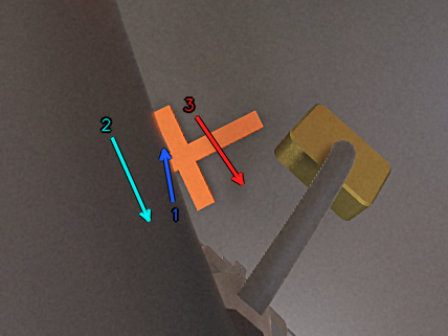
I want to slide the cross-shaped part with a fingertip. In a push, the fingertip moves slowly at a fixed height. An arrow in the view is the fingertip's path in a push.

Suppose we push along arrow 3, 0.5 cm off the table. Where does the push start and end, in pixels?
From (197, 117) to (241, 183)

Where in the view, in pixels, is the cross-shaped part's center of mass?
(183, 156)

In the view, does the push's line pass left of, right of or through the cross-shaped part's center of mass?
Right of it

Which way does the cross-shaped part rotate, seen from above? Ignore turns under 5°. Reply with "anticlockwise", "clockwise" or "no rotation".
clockwise
